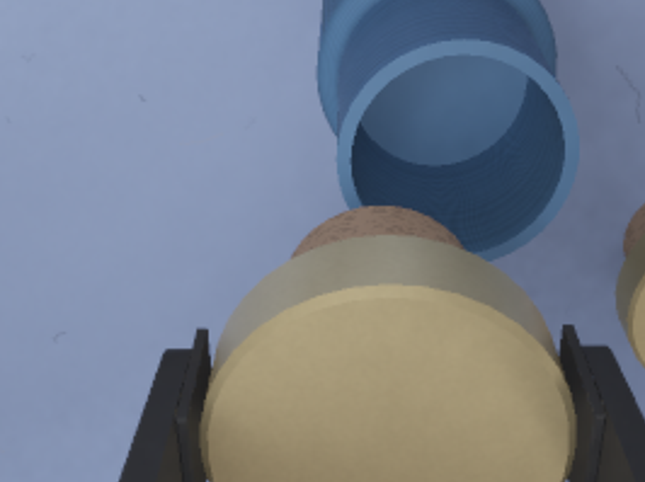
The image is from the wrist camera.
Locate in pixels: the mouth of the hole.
[457, 160]
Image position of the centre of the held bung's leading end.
[378, 294]
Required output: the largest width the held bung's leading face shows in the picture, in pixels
193 px
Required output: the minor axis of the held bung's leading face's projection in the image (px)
167 px
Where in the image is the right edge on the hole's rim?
[564, 144]
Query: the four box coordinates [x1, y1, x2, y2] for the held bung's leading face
[282, 205, 475, 374]
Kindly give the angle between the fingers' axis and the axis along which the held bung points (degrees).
0°
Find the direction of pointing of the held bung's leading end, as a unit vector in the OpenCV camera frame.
[0.02, -0.52, 0.86]
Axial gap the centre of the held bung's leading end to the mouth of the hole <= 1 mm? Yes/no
No
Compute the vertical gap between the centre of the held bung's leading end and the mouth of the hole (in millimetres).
11 mm
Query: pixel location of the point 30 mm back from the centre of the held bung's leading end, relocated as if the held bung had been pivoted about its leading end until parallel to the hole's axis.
[385, 414]
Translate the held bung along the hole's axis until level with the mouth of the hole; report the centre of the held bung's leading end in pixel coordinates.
[377, 260]
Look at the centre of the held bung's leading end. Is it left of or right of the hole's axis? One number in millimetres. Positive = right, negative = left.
-14
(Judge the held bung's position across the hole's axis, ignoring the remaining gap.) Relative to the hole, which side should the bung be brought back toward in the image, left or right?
Right
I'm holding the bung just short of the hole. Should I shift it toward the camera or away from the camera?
I should shift it toward the camera.
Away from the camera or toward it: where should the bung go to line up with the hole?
Toward it
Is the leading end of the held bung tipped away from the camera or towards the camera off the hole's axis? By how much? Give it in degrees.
0°
